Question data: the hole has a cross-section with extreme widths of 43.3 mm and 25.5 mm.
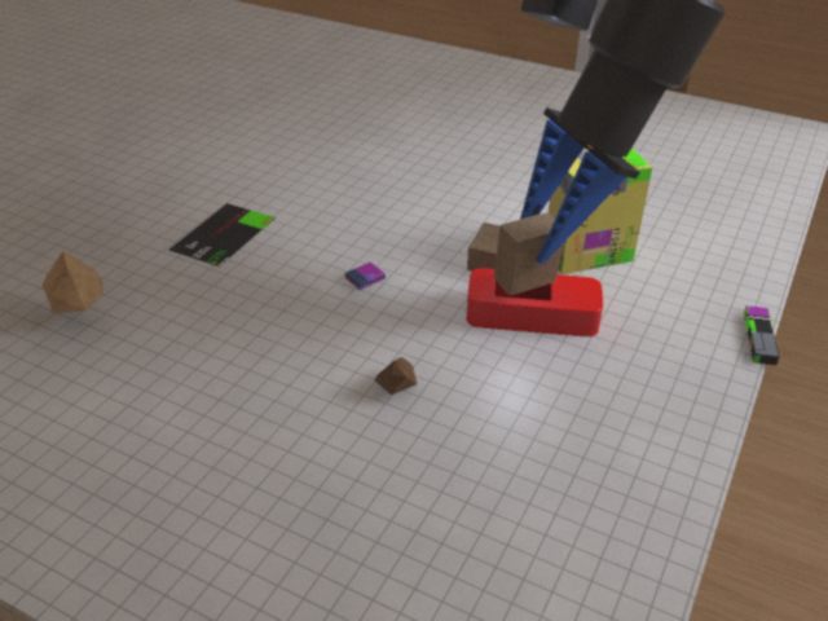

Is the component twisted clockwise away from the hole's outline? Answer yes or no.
No

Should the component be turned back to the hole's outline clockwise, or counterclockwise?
clockwise

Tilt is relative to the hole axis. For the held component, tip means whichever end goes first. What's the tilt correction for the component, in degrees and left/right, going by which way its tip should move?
2° right

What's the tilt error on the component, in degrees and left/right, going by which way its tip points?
2° left
